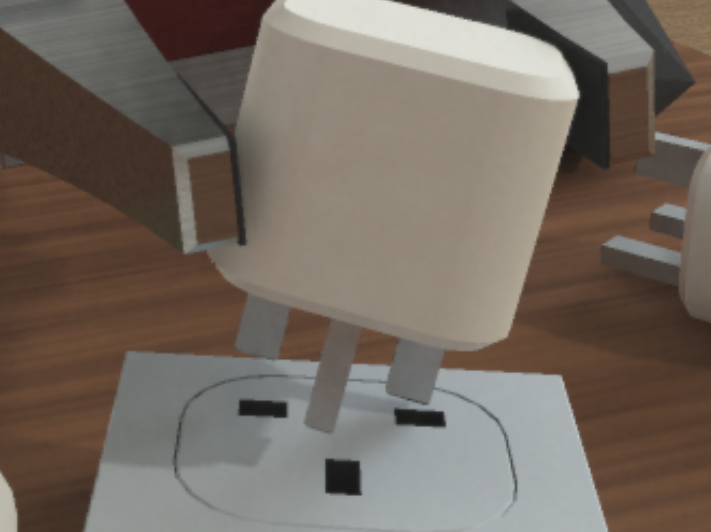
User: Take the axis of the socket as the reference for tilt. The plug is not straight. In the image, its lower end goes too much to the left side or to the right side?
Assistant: left
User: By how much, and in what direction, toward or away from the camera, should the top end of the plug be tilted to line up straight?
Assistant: 6° toward the camera
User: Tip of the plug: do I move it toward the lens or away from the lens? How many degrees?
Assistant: Away from the lens, 6°
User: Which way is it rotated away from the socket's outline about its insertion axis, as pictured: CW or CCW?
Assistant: CW
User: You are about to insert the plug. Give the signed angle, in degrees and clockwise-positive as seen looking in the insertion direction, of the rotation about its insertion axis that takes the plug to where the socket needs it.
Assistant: -6°
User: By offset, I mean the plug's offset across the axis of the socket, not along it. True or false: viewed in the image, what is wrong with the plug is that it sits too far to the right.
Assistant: False
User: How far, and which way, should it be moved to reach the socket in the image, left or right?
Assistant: 2.5 mm right
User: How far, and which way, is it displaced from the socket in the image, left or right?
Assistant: 2.5 mm left
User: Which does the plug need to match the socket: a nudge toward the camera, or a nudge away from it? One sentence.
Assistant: It needs a nudge toward the camera.
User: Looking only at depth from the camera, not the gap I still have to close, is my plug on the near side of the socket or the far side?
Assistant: It's on the far side.
